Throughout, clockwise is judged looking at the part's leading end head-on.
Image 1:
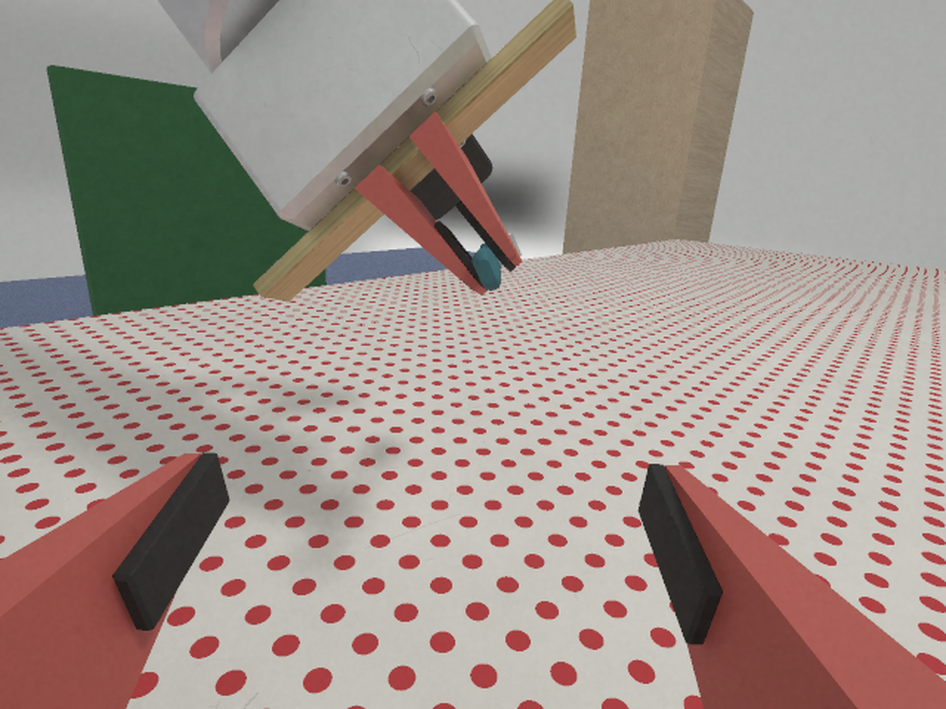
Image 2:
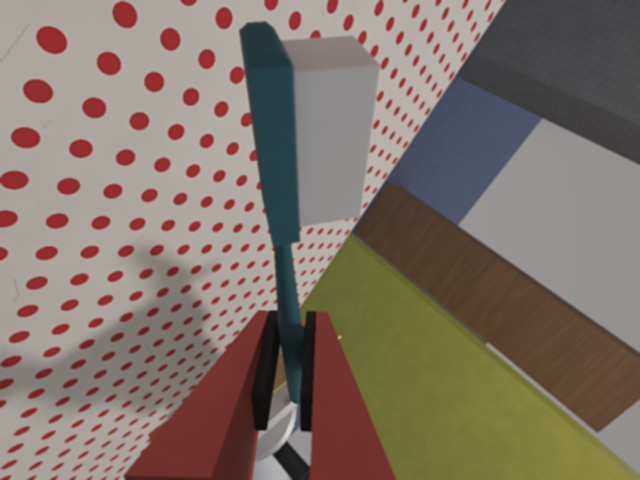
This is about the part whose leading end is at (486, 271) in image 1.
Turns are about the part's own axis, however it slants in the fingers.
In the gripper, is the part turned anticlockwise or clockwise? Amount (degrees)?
clockwise, 15°
